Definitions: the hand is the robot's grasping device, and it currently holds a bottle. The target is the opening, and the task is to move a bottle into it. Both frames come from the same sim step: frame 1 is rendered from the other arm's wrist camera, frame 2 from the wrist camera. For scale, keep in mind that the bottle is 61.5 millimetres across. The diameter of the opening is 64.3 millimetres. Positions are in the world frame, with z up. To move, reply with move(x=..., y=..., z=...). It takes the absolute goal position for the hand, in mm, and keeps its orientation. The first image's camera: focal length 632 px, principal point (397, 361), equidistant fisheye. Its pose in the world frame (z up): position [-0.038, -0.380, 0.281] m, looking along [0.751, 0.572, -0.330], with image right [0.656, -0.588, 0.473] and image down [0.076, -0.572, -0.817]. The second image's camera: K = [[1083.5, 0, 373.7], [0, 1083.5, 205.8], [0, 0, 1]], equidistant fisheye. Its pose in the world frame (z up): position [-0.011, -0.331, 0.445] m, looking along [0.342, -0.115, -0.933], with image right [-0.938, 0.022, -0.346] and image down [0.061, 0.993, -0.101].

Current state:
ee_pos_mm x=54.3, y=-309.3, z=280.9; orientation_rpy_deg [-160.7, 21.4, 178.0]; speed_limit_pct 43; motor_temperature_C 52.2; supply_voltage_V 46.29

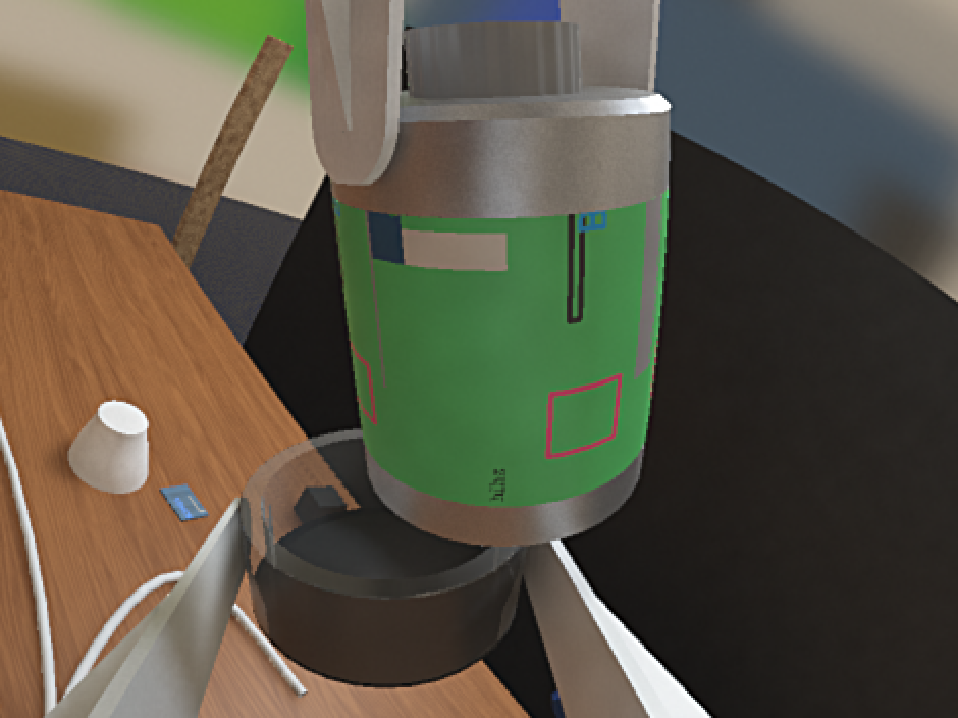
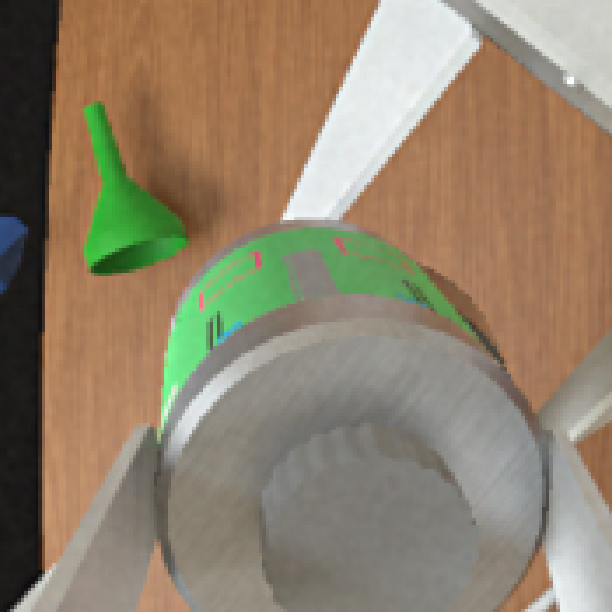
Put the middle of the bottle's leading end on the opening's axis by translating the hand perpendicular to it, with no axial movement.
move(x=46.1, y=-282.8, z=268.9)
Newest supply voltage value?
46.29 V
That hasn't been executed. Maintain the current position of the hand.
move(x=54.3, y=-309.3, z=280.9)
